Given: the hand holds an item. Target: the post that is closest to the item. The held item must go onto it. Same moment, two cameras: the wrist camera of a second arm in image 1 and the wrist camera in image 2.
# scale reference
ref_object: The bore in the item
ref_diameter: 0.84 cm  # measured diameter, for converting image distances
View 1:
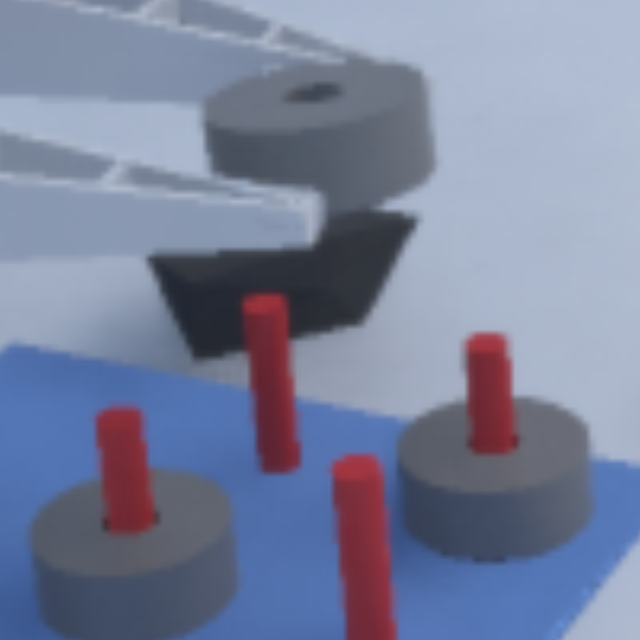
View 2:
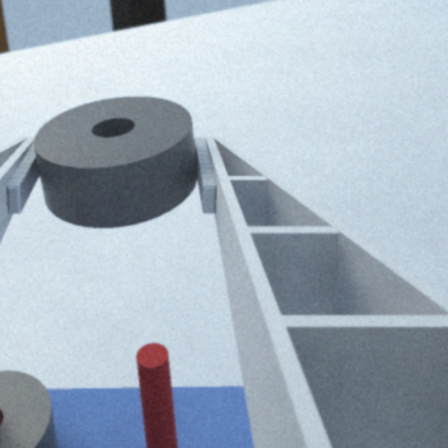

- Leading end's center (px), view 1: [325, 179]
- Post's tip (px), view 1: [356, 466]
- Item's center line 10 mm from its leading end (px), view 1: [315, 108]
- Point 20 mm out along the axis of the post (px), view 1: [344, 335]
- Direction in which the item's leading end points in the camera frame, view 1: [0.13, 0.96, 0.23]
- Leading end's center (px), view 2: [121, 182]
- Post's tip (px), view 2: [152, 354]
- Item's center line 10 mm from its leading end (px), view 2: [114, 137]
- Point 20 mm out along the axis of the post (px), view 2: [143, 273]
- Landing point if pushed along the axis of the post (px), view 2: [141, 362]
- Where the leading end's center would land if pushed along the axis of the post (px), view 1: [350, 457]

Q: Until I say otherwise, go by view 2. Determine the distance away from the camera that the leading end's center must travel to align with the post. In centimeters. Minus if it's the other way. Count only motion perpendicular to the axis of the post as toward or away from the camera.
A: 0.17

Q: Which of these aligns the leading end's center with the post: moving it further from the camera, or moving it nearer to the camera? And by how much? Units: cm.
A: Further, 0.17 cm

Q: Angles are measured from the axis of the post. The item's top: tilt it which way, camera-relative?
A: Away from the camera.

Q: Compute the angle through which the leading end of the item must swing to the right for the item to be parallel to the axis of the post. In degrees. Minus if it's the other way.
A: -1.8

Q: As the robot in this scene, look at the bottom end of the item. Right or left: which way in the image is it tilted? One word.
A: right

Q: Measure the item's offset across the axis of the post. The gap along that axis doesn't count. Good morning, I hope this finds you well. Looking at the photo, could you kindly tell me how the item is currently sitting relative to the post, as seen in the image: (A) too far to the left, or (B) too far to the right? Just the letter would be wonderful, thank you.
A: A

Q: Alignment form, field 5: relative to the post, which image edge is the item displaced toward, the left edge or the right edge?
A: Left edge
